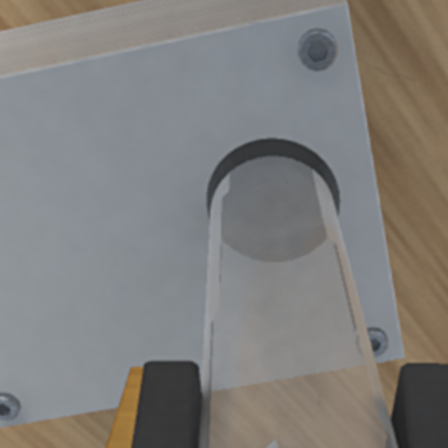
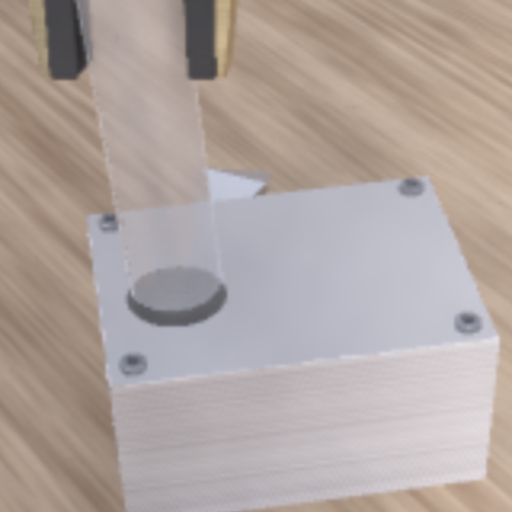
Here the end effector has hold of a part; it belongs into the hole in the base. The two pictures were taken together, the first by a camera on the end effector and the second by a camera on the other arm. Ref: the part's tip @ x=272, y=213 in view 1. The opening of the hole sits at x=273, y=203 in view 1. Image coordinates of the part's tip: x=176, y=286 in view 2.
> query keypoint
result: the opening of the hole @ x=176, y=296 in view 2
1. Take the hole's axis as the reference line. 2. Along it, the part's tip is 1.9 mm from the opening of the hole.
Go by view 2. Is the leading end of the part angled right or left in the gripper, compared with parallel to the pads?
right
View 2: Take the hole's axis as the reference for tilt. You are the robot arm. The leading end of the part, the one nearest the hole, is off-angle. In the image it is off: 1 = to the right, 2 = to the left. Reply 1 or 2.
1
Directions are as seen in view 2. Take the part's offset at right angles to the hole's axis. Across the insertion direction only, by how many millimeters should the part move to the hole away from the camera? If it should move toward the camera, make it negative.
-1 mm
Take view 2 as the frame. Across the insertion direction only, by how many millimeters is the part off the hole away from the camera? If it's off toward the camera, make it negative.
+1 mm
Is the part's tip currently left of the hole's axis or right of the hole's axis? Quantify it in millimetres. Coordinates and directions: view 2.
0 mm
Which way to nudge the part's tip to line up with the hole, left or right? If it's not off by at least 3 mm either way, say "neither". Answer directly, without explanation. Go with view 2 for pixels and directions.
neither
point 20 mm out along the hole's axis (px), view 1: x=270, y=259
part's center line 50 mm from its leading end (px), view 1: x=291, y=397
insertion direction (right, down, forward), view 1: [-0.02, -0.55, 0.83]
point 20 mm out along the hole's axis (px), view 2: x=170, y=218
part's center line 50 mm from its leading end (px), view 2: x=143, y=78
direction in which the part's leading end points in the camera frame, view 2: [0.09, 0.69, 0.71]
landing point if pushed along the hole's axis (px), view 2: x=177, y=293
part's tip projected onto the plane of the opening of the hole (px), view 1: x=272, y=208
